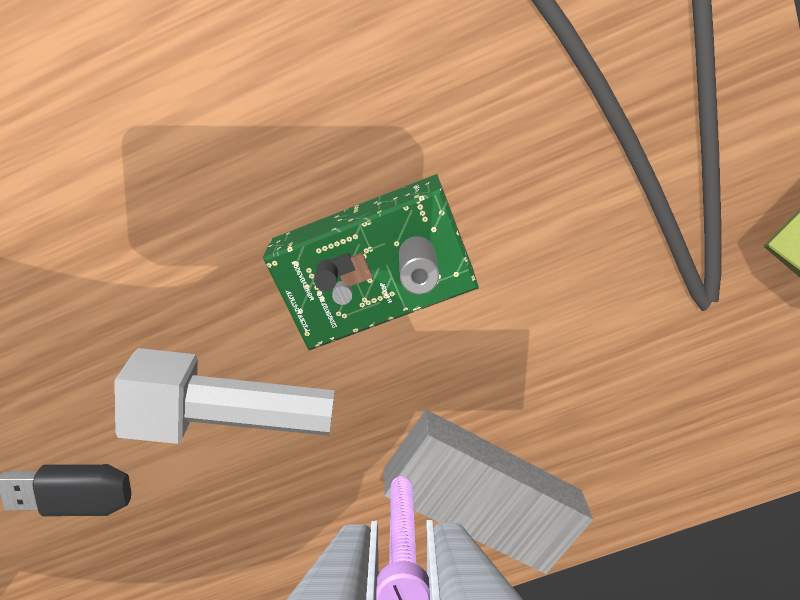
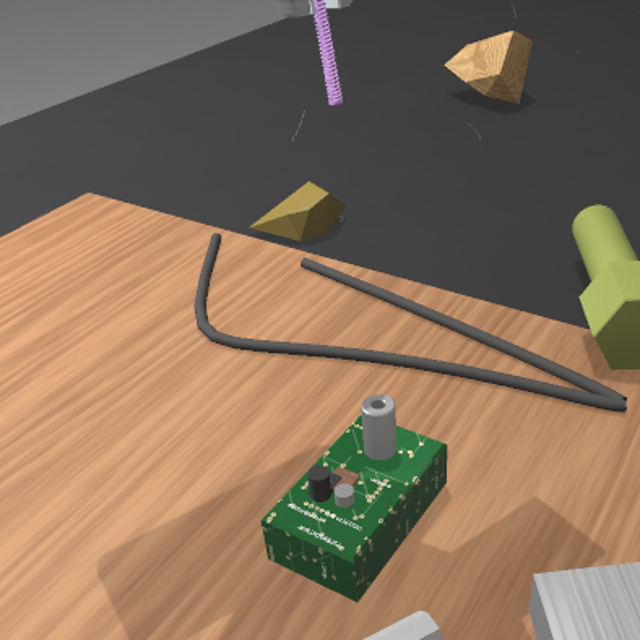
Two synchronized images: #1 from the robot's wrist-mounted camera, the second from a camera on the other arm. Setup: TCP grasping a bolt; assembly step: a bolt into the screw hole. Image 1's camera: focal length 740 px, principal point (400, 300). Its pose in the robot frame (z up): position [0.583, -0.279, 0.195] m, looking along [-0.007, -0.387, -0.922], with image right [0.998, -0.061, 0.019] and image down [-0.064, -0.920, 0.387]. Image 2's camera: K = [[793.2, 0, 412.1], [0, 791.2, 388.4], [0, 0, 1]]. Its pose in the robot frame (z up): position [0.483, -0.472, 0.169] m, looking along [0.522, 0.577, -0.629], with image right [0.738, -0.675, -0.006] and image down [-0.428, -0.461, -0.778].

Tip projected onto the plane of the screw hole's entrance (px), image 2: (356, 409)
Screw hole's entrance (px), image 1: (419, 276)

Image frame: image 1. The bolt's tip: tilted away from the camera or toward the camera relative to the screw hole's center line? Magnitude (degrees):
Away, 10 degrees

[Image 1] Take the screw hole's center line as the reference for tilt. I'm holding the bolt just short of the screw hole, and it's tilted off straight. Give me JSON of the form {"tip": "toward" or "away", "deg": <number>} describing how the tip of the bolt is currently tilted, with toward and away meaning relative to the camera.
{"tip": "away", "deg": 10}
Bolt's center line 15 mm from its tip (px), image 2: (322, 24)
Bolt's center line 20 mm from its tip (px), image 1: (402, 571)

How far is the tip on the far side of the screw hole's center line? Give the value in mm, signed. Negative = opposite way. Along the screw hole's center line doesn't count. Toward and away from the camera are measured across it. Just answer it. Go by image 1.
-2.3

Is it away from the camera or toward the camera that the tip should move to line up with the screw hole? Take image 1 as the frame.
Away
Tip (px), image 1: (401, 485)
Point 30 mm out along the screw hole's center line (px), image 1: (426, 330)
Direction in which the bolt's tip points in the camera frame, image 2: [0.13, 0.85, 0.52]
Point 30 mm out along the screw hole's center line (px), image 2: (374, 312)
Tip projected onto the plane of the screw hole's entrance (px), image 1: (394, 269)
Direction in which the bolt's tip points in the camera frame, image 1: [0.00, -0.22, 0.98]
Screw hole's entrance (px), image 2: (378, 404)
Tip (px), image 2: (336, 103)

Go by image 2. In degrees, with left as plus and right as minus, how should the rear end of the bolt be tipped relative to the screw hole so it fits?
-6°

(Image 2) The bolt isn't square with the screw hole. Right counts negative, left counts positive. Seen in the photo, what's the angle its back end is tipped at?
6°

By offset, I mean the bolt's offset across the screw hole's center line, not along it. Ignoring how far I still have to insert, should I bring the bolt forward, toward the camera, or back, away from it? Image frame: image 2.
I should bring it back.

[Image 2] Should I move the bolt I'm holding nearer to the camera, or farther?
I should move it farther.
